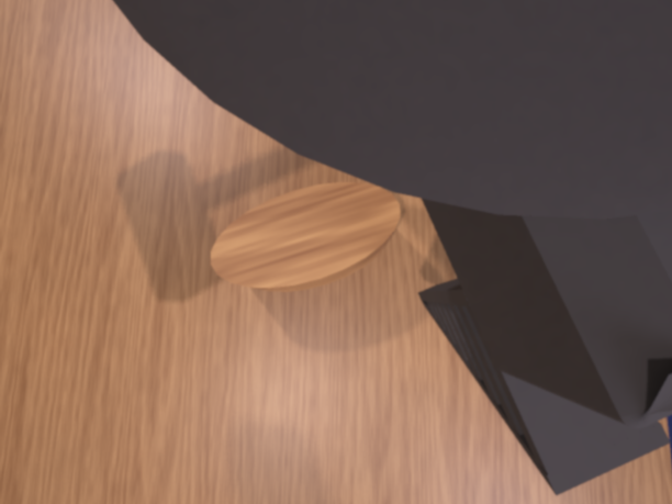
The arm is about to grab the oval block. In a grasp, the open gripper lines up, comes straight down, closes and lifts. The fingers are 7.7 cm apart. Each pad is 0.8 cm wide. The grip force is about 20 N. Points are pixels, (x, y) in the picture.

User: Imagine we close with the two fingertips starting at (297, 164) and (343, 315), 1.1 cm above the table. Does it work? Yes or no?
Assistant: Yes
